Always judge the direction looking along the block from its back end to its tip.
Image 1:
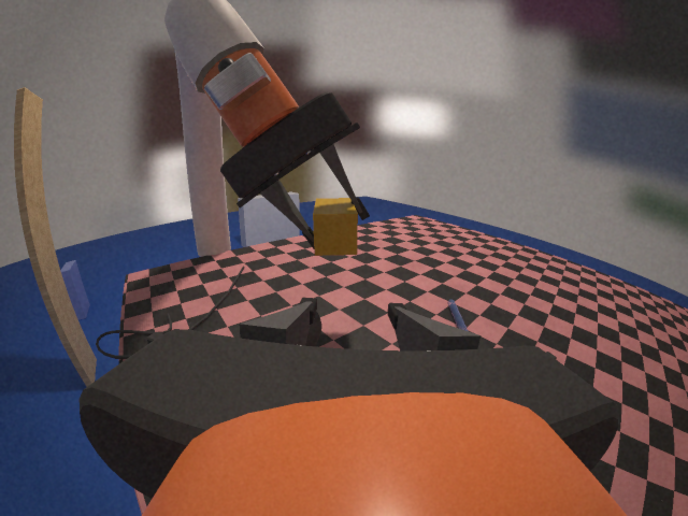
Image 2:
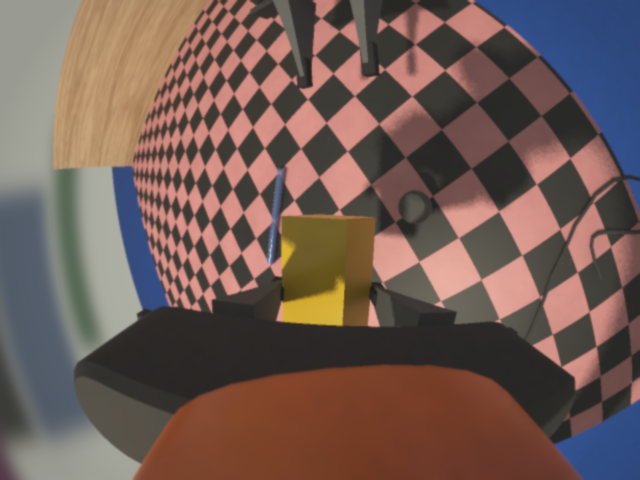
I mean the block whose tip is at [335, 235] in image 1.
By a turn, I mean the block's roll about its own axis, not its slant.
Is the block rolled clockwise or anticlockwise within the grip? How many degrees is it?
anticlockwise, 32 degrees
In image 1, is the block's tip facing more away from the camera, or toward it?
toward
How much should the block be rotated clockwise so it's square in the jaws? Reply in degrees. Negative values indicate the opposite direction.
+32
